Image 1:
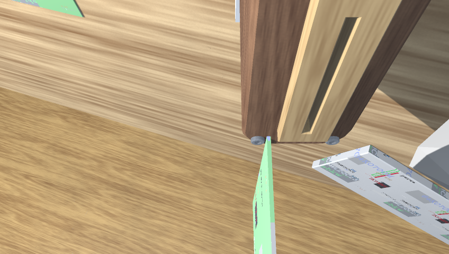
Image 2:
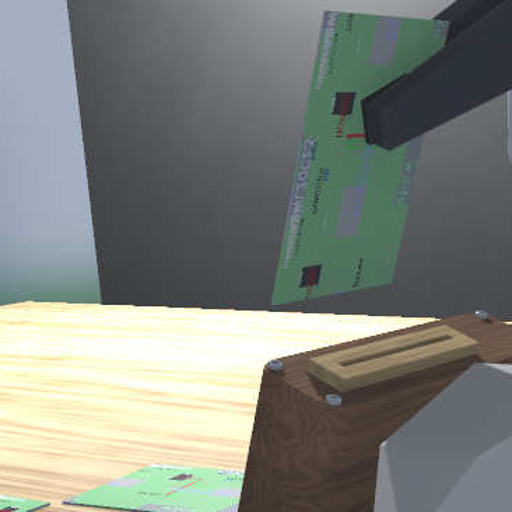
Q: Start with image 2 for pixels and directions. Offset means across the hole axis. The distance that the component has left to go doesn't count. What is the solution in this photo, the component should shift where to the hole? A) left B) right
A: B
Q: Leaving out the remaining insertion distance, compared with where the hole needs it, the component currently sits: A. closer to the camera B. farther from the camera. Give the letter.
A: A
